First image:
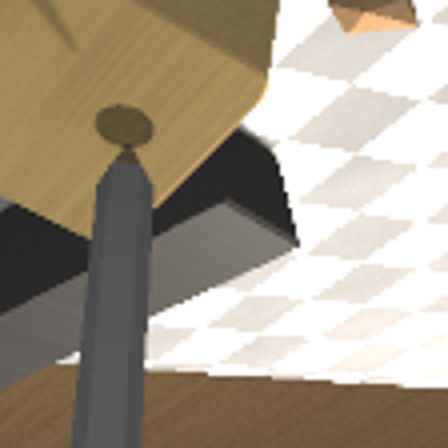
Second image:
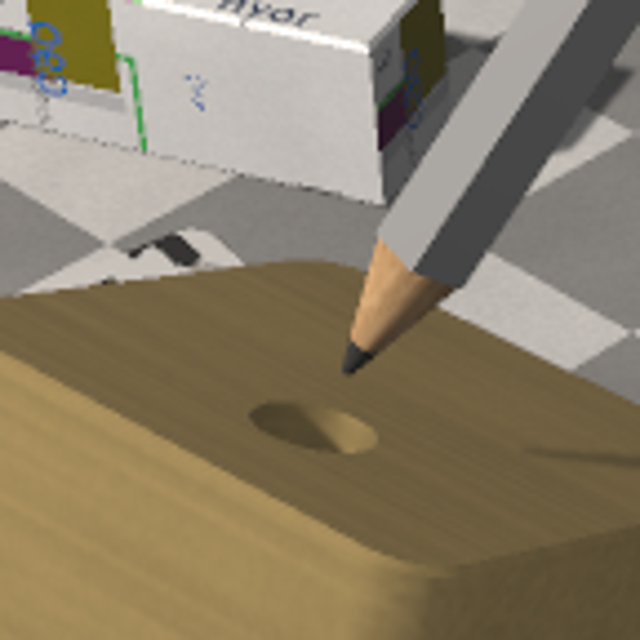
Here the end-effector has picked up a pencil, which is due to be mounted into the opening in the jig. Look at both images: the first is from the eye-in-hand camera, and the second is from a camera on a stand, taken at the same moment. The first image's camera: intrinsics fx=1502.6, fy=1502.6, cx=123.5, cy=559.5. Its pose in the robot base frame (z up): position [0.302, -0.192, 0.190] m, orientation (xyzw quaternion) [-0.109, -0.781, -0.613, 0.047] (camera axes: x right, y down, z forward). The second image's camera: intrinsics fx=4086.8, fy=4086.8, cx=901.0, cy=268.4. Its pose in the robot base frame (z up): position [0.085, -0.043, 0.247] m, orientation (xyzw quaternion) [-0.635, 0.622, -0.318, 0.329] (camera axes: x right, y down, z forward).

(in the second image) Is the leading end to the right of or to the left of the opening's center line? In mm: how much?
1 mm right
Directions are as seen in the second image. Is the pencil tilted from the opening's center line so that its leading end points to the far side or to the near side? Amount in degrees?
10° to the far side
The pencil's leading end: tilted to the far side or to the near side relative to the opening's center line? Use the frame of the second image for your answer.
Far side
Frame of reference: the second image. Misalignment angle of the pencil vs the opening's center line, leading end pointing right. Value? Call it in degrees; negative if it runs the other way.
-18
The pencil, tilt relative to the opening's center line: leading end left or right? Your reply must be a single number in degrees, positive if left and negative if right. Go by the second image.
+18
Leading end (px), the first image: (128, 146)
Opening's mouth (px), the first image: (124, 126)
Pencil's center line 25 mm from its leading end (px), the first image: (121, 243)
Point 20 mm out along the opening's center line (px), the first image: (101, 237)
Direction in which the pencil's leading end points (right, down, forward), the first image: [0.04, -0.70, 0.72]
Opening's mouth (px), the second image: (313, 427)
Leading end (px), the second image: (346, 372)
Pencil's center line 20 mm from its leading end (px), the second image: (498, 141)
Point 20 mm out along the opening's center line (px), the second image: (376, 147)
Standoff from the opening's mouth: 5 mm
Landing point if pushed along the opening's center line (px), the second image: (331, 439)
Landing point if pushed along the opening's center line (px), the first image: (133, 120)
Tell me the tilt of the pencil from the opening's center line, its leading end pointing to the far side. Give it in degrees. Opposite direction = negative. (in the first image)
+20
